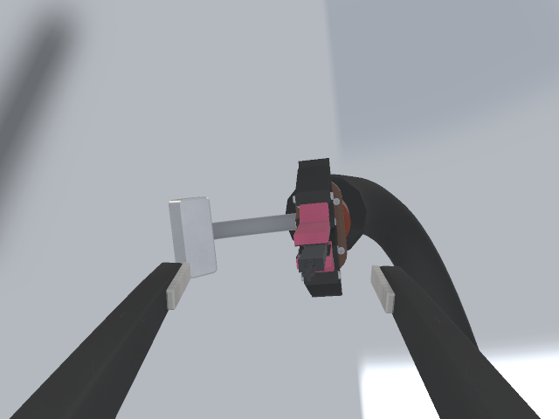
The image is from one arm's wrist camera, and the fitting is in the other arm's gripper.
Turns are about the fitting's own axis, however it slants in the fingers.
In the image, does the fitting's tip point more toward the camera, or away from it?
toward
